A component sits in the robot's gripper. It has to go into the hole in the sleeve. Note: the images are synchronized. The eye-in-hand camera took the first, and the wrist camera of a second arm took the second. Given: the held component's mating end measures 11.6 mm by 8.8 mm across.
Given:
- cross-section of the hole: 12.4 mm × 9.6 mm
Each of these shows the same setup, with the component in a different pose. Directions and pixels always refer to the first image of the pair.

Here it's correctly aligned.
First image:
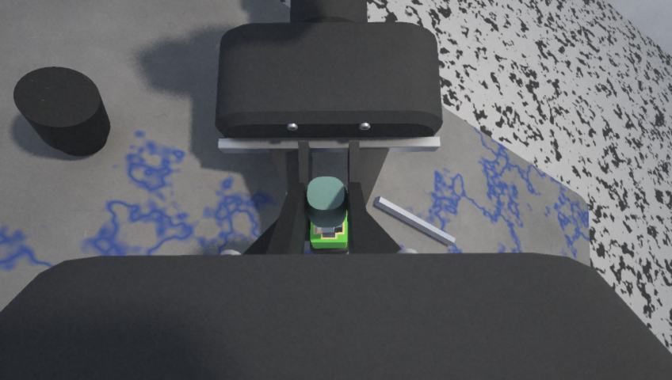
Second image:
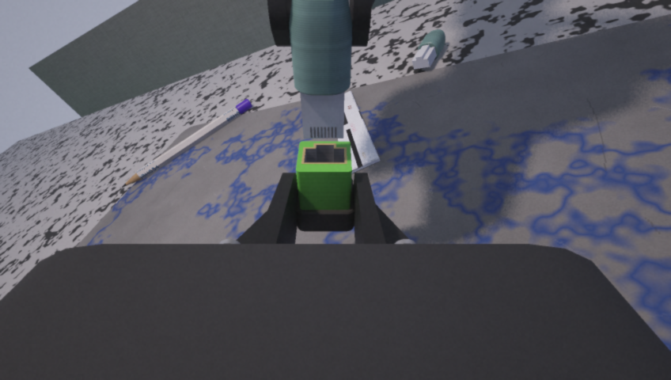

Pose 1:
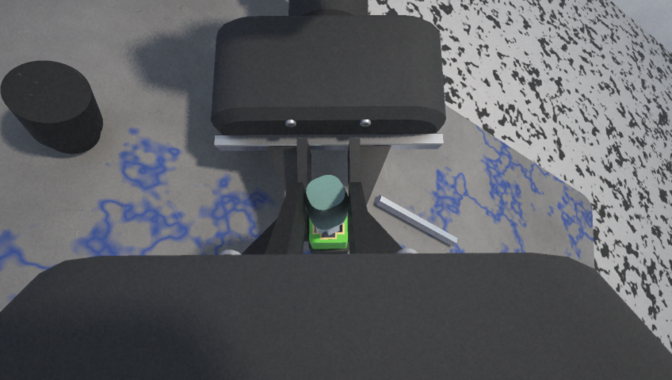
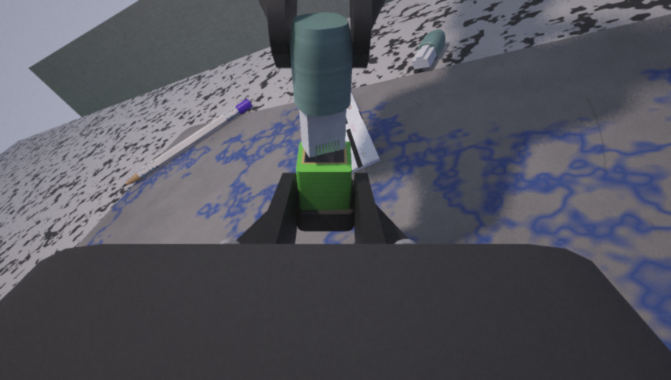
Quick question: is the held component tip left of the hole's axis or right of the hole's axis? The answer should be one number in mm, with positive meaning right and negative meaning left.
+0.3
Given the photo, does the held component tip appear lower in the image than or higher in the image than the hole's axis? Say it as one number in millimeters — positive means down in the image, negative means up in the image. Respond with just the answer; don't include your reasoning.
-0.3
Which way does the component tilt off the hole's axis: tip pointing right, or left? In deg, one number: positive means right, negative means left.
0
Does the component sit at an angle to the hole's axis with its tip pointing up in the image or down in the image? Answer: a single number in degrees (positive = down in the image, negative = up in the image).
+2
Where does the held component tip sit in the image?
x=328, y=221

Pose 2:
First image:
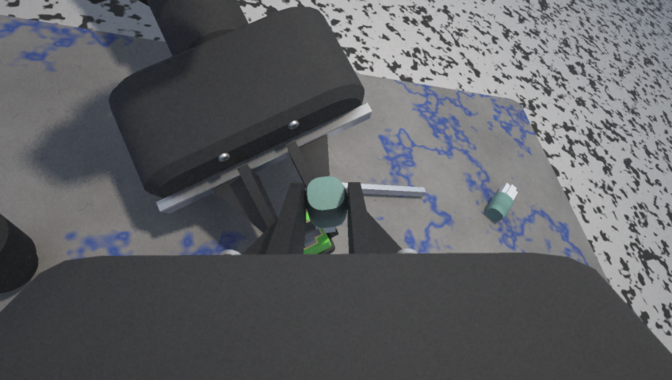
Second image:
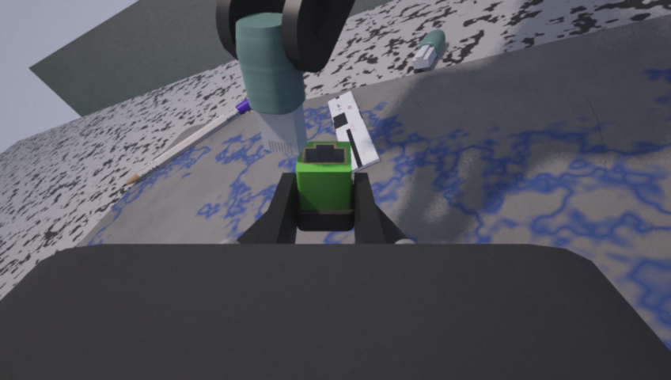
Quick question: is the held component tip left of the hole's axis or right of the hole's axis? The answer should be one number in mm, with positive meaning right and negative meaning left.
+10.6
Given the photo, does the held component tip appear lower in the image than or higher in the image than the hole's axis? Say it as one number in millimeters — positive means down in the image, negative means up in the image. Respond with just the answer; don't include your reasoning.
-5.0
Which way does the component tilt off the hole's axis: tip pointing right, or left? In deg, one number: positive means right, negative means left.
-2
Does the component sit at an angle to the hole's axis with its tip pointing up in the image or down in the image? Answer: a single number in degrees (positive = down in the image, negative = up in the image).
+1
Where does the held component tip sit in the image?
x=328, y=220

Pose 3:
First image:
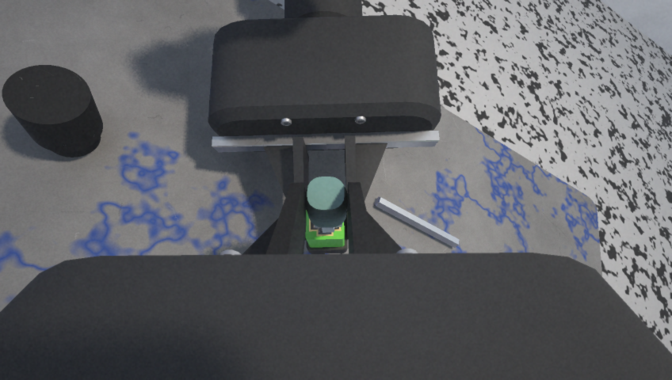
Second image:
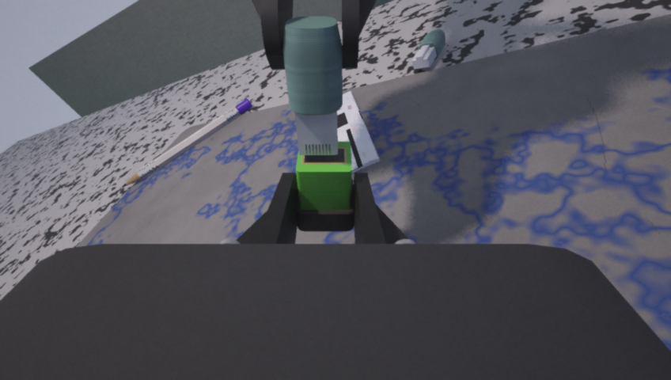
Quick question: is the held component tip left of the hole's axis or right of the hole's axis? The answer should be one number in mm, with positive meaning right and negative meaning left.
+1.6
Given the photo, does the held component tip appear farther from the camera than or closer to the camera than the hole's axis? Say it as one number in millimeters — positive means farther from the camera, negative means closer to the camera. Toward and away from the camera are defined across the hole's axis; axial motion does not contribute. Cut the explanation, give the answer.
-0.4
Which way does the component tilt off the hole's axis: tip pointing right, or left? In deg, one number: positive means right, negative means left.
-1
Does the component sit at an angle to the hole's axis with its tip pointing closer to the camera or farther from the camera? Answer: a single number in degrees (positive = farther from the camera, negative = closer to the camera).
+2
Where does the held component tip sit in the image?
x=328, y=220

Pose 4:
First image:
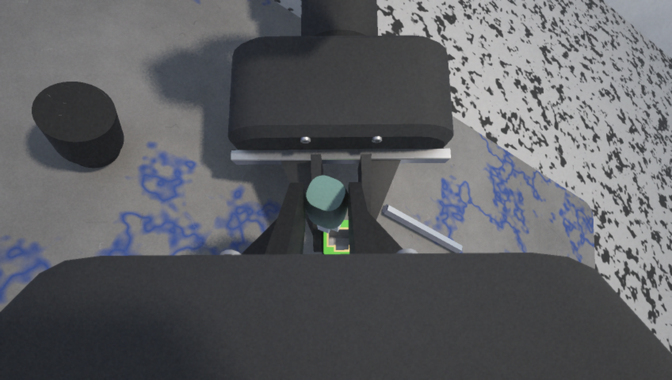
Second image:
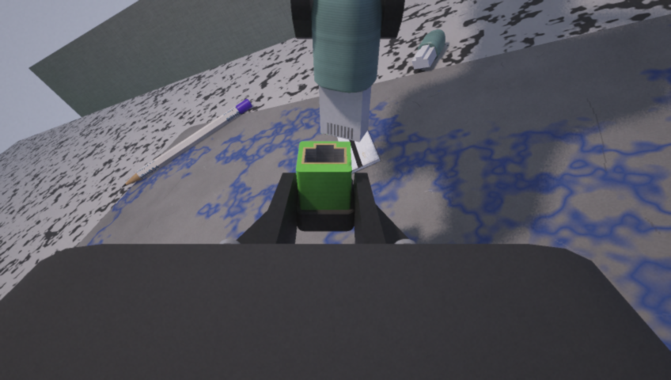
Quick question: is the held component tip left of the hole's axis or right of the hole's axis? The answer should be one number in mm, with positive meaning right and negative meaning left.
-6.0
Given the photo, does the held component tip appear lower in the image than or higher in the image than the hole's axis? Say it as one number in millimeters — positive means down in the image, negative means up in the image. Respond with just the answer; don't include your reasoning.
-5.1
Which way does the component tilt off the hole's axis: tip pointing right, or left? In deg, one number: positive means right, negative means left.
0
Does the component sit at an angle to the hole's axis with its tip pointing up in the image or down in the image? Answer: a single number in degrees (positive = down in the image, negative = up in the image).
0
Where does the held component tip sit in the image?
x=328, y=220

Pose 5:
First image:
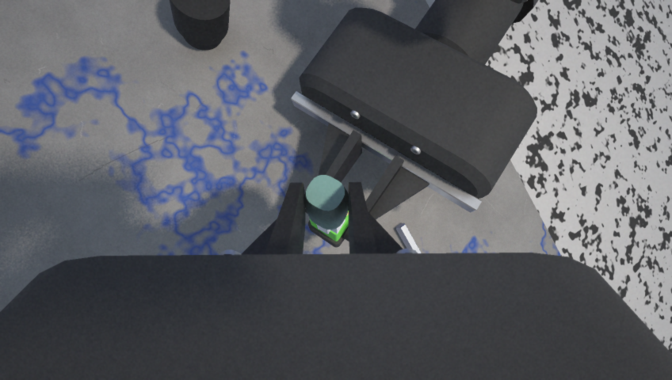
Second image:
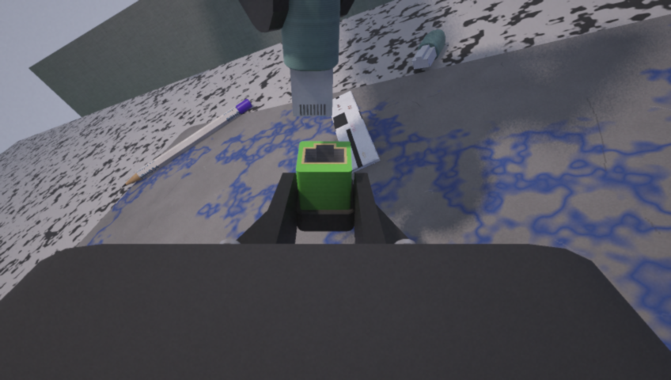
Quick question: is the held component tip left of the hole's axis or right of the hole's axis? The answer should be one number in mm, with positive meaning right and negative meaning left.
-0.8
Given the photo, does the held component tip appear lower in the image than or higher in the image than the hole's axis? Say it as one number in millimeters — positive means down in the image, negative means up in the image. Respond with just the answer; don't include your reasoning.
+7.4
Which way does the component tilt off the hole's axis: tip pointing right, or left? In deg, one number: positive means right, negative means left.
+1
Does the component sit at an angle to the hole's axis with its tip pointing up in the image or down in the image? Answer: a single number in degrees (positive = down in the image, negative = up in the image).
+1
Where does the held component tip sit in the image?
x=329, y=221
